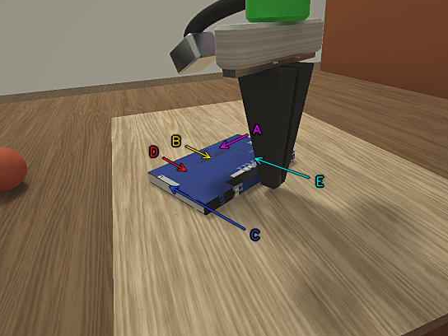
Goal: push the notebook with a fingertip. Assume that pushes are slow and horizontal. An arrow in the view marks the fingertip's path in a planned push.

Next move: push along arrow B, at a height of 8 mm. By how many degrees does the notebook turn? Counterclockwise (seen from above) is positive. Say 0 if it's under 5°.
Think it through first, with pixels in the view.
The push goes from (186, 146) to (209, 157).
In the view, it goes mostly right.
The center of mass is at (225, 165).
The push's line passes through the center of mass.
Pushing right, through the center of mass, slides it with almost no turn.
Answer: 0
